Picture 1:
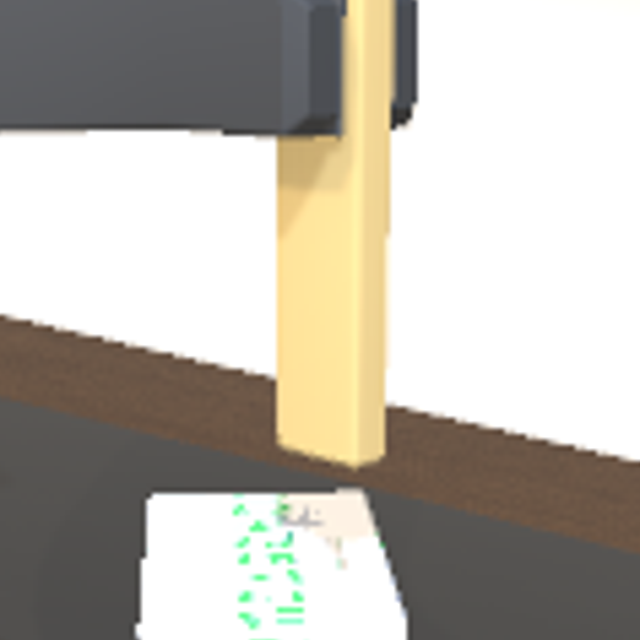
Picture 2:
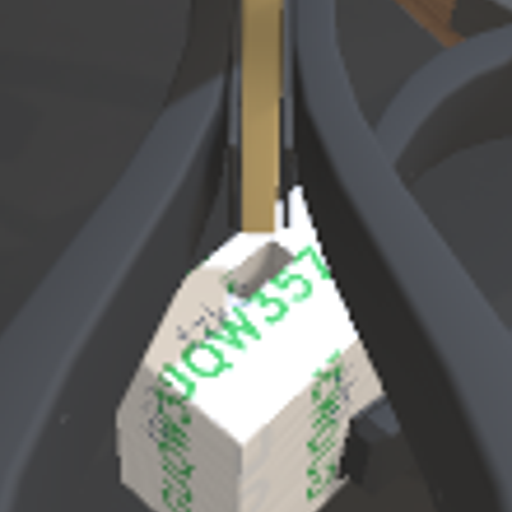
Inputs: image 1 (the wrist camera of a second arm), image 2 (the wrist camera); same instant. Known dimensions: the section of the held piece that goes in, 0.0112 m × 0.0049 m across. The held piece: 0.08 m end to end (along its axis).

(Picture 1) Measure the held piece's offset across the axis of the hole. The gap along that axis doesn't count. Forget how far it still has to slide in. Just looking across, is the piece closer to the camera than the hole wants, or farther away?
closer

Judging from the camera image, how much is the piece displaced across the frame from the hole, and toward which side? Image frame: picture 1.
1.2 mm toward the right

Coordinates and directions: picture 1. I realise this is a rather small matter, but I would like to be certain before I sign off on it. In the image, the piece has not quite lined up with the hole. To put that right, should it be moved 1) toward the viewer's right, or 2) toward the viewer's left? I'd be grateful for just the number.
2
